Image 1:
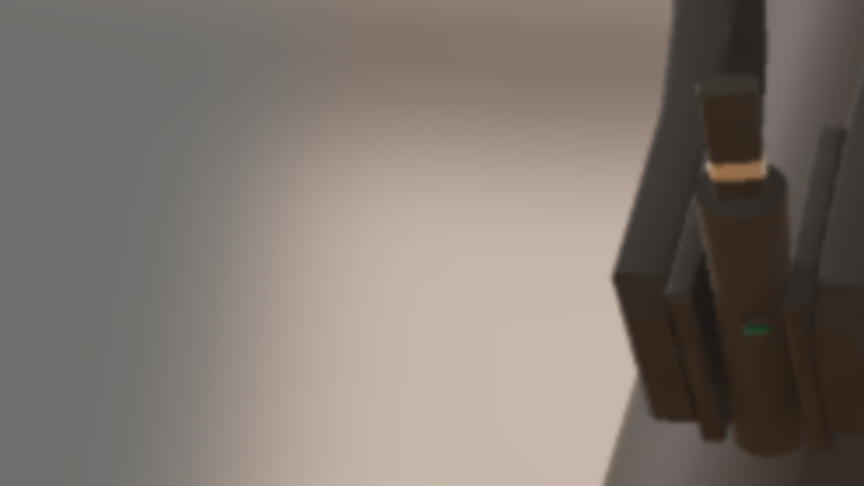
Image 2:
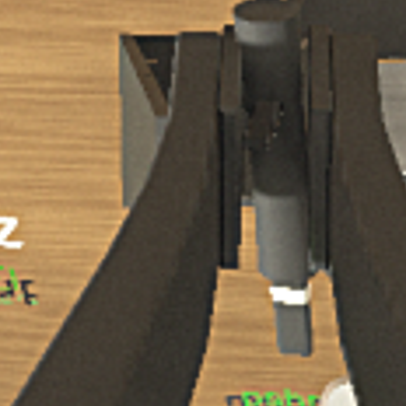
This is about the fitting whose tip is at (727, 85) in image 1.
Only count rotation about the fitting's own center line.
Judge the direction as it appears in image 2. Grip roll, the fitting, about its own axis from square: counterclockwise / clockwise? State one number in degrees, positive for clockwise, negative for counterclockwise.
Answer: 11
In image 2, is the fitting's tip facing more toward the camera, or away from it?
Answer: Away
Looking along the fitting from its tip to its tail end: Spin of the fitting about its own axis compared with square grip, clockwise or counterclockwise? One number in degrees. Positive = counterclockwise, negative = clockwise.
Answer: 11
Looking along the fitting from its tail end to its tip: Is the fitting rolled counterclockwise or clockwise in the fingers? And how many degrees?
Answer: 11° clockwise
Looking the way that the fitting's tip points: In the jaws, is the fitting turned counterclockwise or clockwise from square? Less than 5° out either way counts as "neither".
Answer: Clockwise
